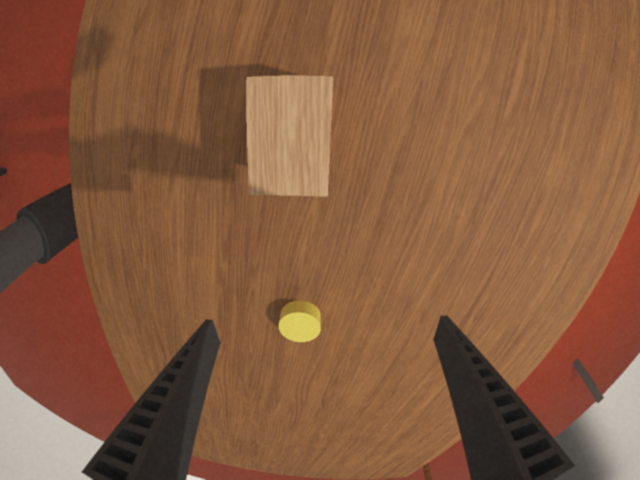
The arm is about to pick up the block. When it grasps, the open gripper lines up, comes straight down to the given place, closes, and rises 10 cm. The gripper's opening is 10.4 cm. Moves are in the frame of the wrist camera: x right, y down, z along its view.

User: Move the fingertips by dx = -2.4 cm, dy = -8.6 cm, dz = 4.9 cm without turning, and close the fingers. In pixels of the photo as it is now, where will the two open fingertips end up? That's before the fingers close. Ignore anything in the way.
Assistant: (208, 174) and (369, 167)

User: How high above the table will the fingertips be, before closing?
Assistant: 7.2 cm

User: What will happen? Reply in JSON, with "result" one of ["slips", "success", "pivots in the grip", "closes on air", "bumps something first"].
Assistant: {"result": "closes on air"}

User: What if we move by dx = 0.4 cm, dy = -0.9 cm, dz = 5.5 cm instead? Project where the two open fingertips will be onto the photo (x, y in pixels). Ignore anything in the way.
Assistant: (250, 293) and (410, 290)

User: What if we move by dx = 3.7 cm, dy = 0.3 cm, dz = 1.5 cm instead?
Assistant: (295, 331) and (483, 319)

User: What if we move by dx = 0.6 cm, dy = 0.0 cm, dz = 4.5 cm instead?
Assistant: (251, 310) and (418, 306)

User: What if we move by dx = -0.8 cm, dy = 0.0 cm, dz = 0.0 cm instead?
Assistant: (201, 330) and (420, 329)

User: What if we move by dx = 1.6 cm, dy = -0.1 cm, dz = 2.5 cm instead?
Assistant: (259, 317) and (445, 311)

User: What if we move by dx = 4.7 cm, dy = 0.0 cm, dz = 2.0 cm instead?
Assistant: (315, 323) and (493, 311)

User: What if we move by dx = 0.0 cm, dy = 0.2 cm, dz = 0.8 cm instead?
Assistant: (222, 330) and (430, 326)

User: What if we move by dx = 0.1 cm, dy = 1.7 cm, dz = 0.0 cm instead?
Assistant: (221, 363) and (434, 359)
